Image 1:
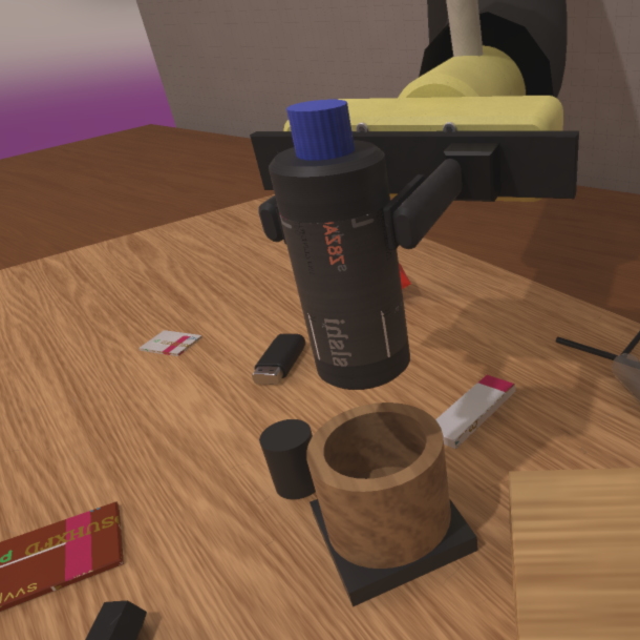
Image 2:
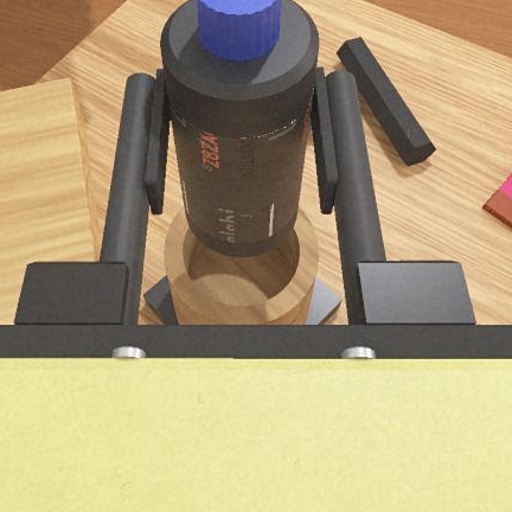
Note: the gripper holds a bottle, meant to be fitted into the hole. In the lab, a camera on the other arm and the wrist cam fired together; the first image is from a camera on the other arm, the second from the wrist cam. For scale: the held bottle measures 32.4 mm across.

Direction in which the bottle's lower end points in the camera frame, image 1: [0.06, 0.81, 0.59]
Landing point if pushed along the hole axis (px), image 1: [377, 437]
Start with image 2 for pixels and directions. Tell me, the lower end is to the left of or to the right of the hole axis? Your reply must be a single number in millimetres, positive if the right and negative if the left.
0
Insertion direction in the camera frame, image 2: [0.03, 0.63, 0.77]
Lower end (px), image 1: [364, 366]
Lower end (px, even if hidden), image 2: [241, 208]
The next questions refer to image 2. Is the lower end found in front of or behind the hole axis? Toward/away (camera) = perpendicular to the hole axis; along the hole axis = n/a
In front
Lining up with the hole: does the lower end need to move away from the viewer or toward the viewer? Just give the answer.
Away
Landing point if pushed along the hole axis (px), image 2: [241, 257]
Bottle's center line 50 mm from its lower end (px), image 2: [240, 97]
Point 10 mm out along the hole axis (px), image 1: [371, 422]
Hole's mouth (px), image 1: [375, 443]
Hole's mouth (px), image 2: [241, 248]
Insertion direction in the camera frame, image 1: [0.06, 0.80, 0.59]
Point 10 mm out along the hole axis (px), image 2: [240, 234]
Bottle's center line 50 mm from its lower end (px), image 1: [339, 226]
